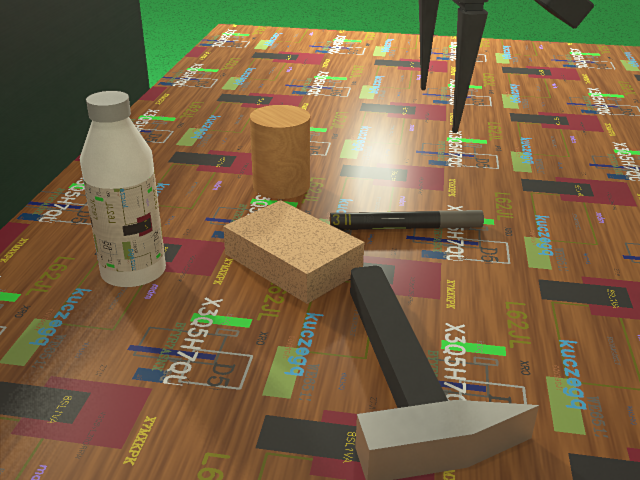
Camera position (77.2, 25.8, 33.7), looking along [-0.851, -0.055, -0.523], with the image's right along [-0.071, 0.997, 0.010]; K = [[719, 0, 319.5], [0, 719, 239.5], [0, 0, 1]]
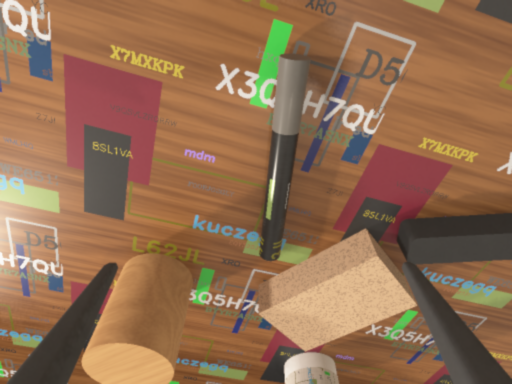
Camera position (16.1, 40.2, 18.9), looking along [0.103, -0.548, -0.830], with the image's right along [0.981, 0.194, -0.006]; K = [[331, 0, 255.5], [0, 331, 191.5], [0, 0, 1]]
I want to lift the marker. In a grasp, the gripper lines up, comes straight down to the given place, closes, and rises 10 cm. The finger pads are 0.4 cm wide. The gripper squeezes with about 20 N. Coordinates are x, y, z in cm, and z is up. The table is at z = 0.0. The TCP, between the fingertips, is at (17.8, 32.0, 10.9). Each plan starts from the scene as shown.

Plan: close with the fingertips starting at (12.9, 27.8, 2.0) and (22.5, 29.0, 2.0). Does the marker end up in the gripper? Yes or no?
No

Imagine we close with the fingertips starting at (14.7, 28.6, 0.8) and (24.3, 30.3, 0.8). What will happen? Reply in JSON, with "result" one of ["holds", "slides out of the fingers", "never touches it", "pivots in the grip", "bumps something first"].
{"result": "holds"}

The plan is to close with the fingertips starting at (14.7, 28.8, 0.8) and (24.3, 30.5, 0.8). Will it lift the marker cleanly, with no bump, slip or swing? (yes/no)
yes

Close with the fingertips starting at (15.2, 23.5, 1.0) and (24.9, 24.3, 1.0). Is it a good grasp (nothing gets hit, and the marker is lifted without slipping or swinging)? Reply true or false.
false

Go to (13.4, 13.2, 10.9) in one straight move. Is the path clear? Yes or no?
Yes

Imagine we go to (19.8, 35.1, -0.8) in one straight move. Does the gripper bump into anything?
Yes.
